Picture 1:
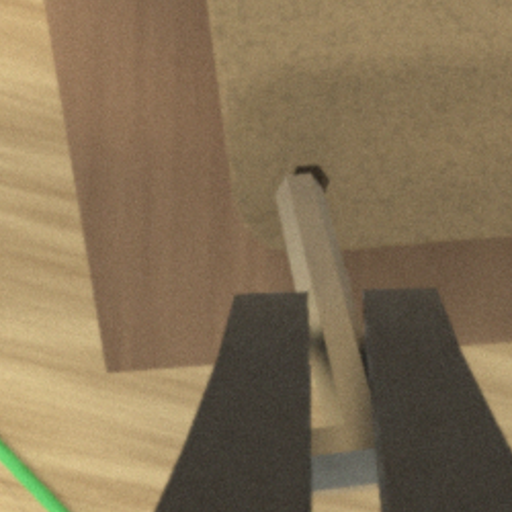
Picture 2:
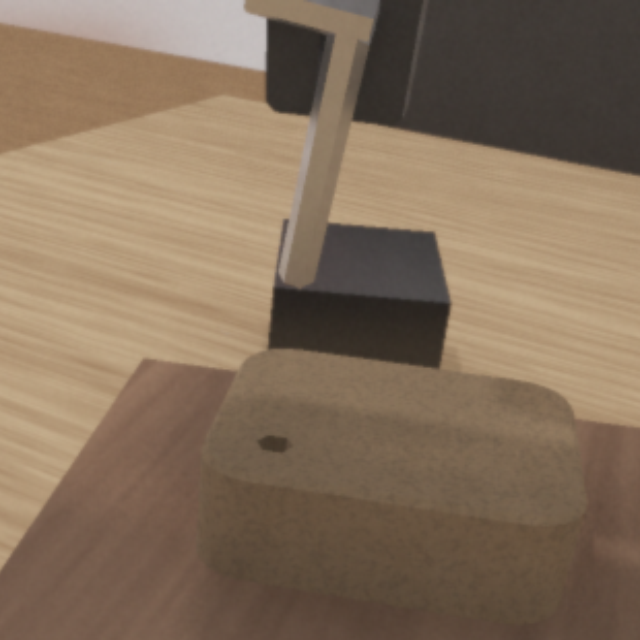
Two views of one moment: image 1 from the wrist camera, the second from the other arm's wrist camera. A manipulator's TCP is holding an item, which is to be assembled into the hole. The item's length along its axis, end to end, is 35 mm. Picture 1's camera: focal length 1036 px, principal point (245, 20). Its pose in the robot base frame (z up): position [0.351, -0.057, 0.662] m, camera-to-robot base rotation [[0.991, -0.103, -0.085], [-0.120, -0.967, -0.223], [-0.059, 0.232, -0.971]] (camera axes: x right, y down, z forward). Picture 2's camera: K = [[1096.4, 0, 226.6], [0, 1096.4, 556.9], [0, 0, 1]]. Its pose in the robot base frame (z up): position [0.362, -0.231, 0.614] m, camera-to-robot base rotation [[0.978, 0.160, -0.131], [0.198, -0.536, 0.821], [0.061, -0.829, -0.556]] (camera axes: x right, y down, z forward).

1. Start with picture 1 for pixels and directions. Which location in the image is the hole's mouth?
(309, 182)

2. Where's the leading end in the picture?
(298, 190)

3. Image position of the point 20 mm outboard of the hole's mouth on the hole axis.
(309, 259)

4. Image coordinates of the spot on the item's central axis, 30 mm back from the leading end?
(358, 430)

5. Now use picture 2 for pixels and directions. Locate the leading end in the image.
(295, 278)

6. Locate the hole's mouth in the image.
(274, 443)

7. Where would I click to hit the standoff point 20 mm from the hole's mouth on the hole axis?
(289, 297)

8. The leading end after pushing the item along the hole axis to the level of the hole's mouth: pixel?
(281, 419)

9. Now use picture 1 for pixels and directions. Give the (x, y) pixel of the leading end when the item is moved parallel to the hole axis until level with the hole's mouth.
(300, 123)

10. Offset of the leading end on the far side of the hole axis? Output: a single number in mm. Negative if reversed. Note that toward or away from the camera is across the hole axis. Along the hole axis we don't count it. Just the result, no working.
-7.3

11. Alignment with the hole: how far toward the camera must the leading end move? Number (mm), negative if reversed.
-7.3

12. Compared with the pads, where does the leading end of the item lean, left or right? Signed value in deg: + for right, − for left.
-8

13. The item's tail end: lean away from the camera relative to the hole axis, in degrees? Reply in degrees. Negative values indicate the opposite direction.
12

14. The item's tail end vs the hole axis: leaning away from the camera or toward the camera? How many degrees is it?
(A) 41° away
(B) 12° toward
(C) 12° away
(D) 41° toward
C

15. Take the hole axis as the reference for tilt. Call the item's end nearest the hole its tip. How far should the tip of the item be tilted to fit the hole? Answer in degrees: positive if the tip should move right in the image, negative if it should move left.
+9°

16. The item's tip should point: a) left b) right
b

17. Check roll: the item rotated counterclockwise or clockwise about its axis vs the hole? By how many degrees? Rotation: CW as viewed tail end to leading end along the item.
clockwise, 3°

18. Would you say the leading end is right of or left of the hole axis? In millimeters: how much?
left, 1.1 mm

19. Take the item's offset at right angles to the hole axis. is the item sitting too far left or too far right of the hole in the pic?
too far left

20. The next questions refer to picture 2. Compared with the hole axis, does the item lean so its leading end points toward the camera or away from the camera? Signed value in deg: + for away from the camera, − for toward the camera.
14

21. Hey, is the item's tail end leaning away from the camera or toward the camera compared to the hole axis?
toward
